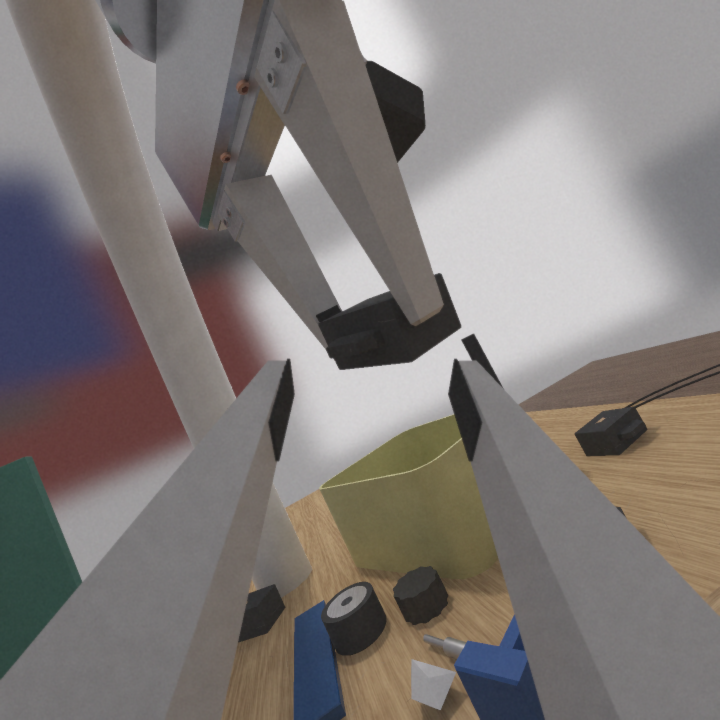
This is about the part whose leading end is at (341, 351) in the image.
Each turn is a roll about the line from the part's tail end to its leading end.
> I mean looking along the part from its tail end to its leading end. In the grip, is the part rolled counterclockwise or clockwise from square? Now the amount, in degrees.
Counterclockwise, 10.9°
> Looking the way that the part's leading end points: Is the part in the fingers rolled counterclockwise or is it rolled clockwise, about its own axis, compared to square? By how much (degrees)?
Counterclockwise, 10.9°
